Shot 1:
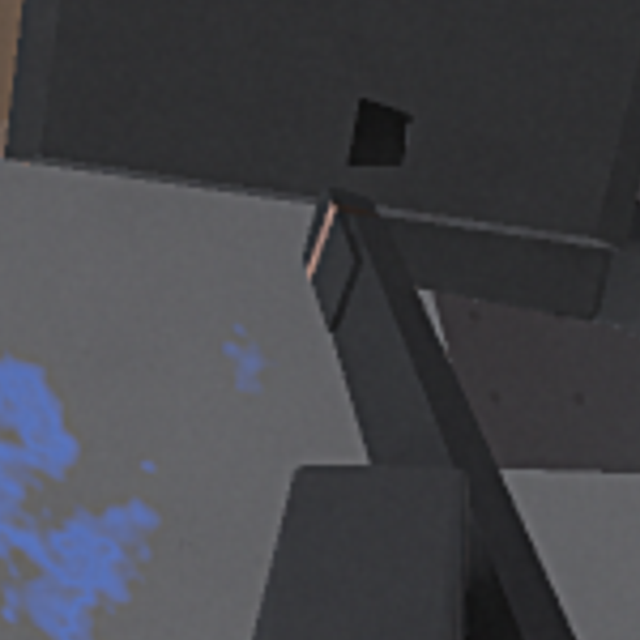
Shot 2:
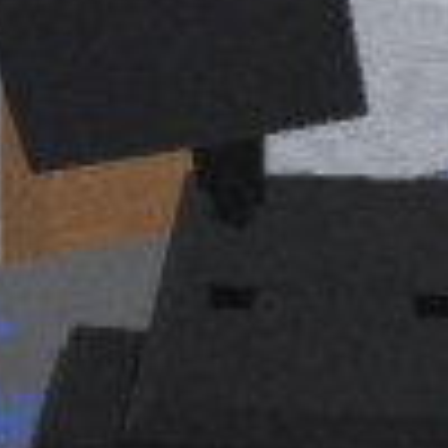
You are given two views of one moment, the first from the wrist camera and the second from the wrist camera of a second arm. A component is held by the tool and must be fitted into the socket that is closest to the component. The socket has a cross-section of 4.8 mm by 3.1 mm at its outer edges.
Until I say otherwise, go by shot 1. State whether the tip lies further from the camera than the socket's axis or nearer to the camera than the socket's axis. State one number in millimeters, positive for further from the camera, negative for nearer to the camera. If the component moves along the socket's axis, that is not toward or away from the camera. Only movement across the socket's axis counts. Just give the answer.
0
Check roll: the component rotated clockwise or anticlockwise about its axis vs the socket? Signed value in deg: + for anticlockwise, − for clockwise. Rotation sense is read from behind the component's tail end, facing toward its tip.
-8
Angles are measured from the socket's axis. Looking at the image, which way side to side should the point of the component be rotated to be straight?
Right
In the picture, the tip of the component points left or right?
left
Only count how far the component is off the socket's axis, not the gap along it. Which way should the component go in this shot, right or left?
It should go right.
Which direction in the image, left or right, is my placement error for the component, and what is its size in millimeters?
Left, 2 mm
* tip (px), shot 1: (330, 199)
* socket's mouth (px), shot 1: (380, 136)
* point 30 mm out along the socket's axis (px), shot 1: (328, 553)
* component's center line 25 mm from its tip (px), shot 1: (466, 565)
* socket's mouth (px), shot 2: (231, 297)
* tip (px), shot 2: (236, 221)
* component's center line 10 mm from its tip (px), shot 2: (229, 153)
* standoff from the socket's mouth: 7 mm
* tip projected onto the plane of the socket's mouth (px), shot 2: (238, 280)
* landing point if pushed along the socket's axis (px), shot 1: (341, 125)
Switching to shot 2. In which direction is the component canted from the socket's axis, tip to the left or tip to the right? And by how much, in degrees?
right, 2°
